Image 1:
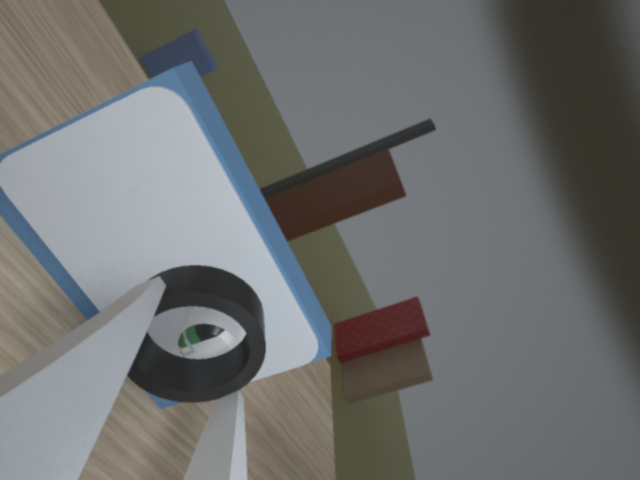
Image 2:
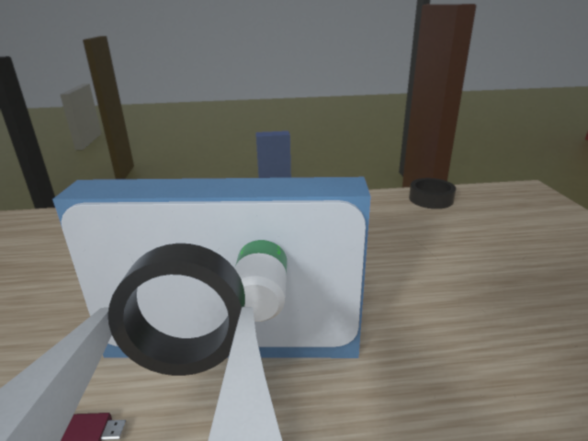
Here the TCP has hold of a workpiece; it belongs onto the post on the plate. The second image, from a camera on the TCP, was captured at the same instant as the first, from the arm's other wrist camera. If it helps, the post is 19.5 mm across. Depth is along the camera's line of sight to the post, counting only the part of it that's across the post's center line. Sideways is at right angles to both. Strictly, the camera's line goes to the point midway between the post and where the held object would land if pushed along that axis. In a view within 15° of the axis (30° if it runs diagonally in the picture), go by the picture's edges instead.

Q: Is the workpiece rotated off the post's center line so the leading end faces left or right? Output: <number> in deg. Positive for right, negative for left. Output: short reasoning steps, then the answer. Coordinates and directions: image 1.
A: Leading end at x=198, y=320
10 mm back along its center line: x=194, y=345
If it were straight, that would be at x=187, y=344
The difference has a component of 6.8 px right
At about 4.04 px/mm, that's 6.8 / 4.04 = 1.7 mm
Its rear end leans asin(1.7 / 10) = 10° that way, so its leading end points left
Answer: -10

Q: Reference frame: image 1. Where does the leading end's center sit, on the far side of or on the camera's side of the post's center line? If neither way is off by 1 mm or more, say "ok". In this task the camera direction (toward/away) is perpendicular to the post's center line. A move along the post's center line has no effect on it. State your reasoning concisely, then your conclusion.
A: Image 1: leading end at x=198, y=320, post at x=206, y=352
Image 2: leading end at x=184, y=298, post at x=255, y=303
Let g be the gap along the axis, d the offset away from image 1's camera, and s the offset to the right in image 1
s ≈ -5.7 mm
In image 1 it looks -7.1 mm out along the axis: 0.69 g + 0.72 d + 0.02 s = -7.1
In image 2 it looks -20.9 mm across the axis (right is positive): 0.8 d + 0.59 s = -20.9
Solving: g = 12.7 mm, d = -21.9 mm
Answer: Camera's side

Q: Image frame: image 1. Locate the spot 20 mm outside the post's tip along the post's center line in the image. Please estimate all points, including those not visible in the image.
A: x=188, y=400

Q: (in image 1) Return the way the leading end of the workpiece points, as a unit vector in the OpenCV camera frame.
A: [-0.14, -0.48, 0.87]

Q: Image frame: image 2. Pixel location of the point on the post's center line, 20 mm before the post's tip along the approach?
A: x=248, y=347

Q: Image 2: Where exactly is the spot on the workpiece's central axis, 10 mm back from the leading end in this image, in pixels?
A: x=178, y=316

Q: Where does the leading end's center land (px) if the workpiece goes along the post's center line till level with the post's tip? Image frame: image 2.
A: x=194, y=273

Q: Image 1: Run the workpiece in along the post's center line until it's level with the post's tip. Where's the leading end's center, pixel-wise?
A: x=209, y=294
